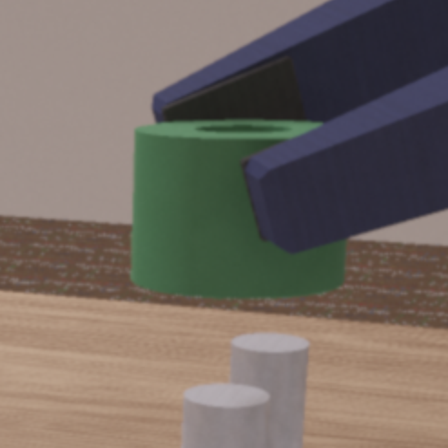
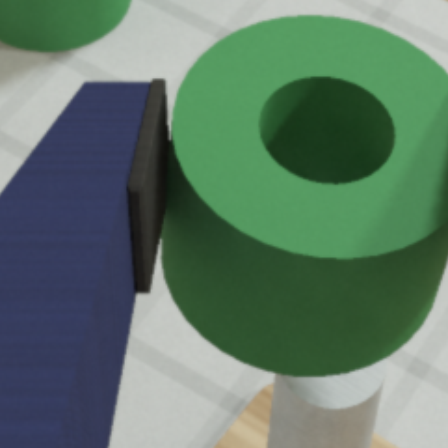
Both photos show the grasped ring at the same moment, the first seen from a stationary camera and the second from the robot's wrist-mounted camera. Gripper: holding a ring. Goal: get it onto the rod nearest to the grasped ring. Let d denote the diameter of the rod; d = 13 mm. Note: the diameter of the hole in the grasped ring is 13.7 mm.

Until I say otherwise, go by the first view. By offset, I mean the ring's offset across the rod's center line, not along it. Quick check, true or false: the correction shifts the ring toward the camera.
False
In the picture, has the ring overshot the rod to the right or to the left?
It has overshot to the right.
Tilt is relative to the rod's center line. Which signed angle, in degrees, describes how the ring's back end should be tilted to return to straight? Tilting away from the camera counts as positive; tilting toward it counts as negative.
-2.6°
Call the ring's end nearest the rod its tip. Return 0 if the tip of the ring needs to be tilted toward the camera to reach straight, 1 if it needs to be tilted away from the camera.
1
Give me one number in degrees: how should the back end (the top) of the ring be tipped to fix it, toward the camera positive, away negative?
+2.6°
